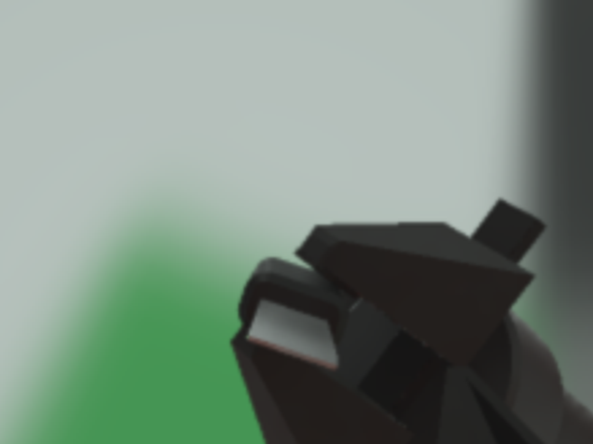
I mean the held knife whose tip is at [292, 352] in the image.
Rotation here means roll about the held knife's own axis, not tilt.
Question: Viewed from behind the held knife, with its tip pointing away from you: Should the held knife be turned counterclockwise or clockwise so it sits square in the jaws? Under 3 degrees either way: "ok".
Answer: counterclockwise
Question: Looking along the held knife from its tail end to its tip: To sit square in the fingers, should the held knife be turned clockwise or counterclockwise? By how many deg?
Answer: 17 degrees counterclockwise
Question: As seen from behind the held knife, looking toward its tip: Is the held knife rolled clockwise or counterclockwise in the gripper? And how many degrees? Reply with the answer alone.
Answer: 17 degrees clockwise
